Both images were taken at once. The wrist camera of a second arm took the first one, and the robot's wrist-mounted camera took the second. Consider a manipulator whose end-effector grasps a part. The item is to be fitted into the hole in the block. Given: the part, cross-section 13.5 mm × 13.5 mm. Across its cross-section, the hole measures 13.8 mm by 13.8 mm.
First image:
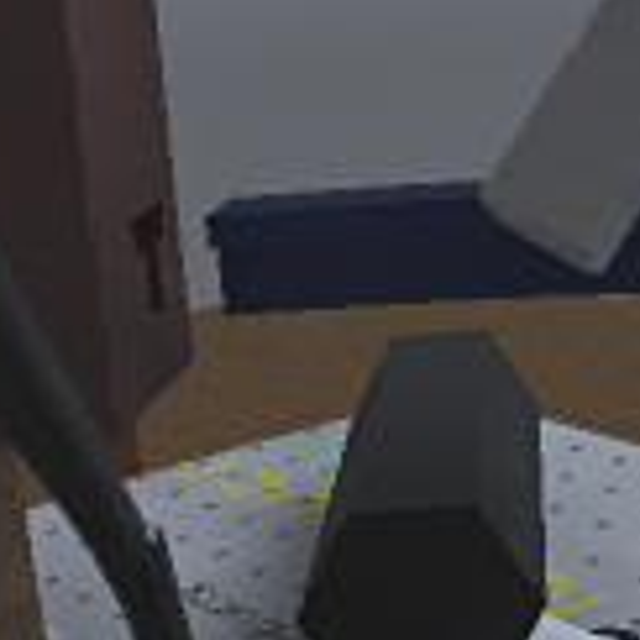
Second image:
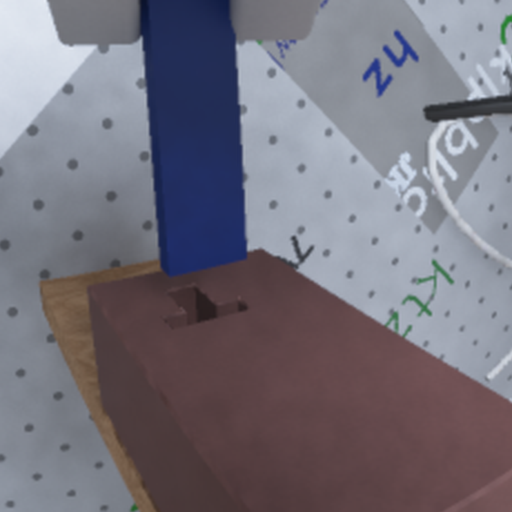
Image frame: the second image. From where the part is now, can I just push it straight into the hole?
Yes. It's lined up and straight, so slide it straight in.
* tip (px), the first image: [223, 259]
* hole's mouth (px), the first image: [152, 265]
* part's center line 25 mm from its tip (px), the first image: [422, 245]
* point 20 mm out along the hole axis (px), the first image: [309, 253]
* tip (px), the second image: [192, 254]
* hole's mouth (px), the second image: [195, 302]
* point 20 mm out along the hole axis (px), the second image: [188, 192]
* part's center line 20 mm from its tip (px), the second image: [184, 138]
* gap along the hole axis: 9 mm
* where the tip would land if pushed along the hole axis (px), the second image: [195, 302]
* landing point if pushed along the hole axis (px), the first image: [152, 265]
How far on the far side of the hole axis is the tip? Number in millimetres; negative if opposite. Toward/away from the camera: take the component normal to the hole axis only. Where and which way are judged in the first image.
0
